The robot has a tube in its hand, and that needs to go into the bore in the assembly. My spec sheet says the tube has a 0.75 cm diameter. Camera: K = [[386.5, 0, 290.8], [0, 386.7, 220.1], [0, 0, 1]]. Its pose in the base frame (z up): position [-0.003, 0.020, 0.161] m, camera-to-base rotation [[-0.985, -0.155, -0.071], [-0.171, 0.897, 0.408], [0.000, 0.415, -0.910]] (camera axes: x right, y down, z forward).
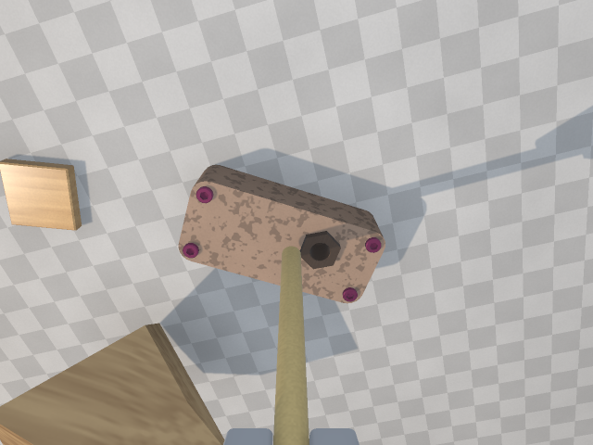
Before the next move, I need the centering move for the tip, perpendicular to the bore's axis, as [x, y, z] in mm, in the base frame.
[-11.6, -1.0, 0.0]
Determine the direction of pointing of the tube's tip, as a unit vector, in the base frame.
[0.00, 0.00, -1.00]
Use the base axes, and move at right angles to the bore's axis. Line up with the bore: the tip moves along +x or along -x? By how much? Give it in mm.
12 mm -x
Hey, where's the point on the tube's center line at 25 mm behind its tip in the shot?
[291, 291]
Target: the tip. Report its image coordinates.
[291, 254]
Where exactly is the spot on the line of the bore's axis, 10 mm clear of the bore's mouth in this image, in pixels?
[321, 265]
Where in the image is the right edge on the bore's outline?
[330, 251]
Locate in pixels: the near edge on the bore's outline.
[319, 243]
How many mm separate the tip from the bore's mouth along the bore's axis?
4 mm
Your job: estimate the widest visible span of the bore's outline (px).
20
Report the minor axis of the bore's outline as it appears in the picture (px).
17
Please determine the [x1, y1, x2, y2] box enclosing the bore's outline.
[310, 243, 330, 260]
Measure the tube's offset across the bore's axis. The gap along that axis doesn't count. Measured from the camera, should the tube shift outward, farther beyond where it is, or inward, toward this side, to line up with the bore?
Outward
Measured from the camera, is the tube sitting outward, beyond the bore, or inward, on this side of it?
Inward
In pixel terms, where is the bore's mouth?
[320, 252]
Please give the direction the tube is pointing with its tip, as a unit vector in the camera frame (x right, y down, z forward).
[0.00, -0.41, 0.91]
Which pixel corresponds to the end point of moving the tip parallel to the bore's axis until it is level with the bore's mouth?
[291, 249]
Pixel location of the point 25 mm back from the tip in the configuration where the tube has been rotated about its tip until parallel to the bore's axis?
[291, 291]
